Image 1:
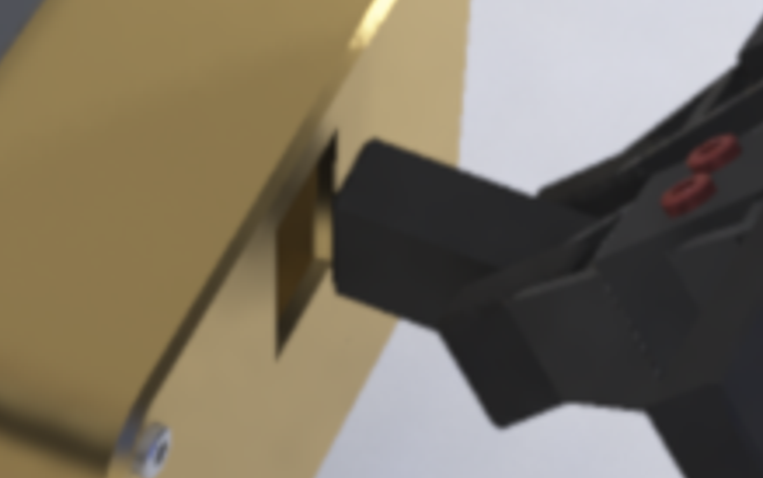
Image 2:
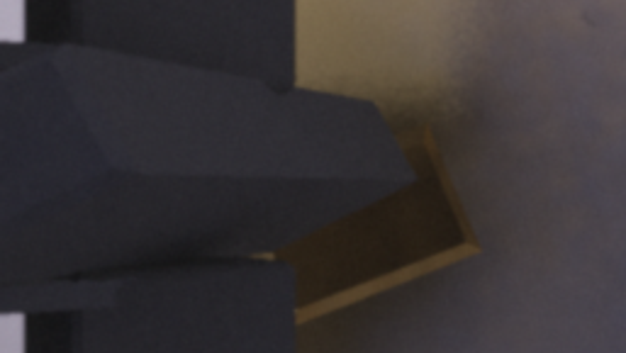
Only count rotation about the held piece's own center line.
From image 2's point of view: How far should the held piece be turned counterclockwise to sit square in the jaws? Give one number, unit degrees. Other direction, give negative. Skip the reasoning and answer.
-28
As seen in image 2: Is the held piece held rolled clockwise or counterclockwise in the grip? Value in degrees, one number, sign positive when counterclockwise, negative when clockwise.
28
